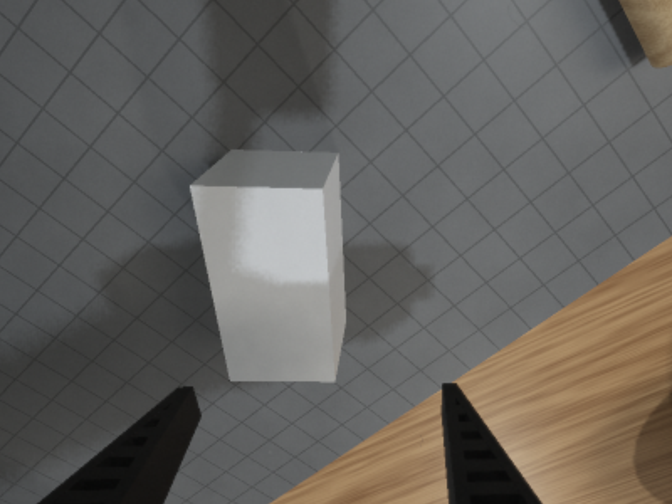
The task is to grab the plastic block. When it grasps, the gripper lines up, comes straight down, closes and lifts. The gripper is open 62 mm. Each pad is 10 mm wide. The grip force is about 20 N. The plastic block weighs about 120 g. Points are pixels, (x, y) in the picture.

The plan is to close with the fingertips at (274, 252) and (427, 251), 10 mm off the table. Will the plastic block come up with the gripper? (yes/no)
no
